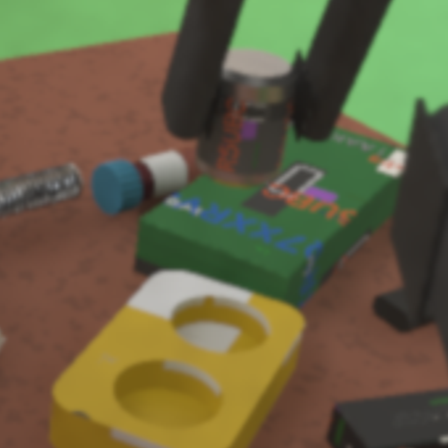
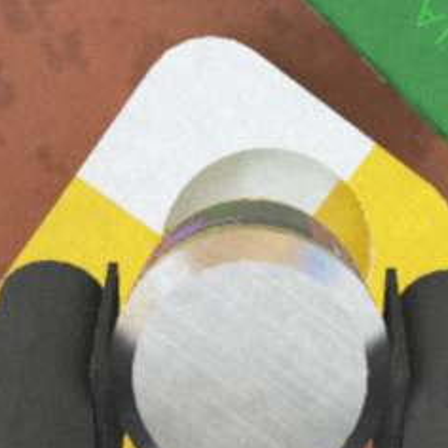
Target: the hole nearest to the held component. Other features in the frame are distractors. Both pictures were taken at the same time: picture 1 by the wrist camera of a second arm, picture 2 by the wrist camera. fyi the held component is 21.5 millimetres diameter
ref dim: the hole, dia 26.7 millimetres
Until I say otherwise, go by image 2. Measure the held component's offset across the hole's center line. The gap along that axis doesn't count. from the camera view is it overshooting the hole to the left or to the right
to the left
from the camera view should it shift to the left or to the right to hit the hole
to the right
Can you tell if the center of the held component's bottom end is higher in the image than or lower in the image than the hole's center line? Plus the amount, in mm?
1 mm higher
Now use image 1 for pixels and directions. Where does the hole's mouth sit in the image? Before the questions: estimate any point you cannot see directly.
[220, 323]
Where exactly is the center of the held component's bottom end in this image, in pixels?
[236, 171]
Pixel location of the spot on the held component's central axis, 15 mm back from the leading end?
[245, 116]
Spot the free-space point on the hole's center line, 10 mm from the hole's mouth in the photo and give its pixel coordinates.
[225, 291]
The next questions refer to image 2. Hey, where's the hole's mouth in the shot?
[266, 255]
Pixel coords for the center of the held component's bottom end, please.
[250, 309]
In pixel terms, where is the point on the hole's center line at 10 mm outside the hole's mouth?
[267, 267]
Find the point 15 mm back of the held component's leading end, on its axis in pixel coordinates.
[250, 340]
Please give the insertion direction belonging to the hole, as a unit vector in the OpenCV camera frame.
[0.00, -0.23, 0.97]
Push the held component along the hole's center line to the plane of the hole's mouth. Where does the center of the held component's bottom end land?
[251, 247]
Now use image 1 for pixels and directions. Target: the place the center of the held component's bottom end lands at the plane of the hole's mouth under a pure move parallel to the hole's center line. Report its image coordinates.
[212, 321]
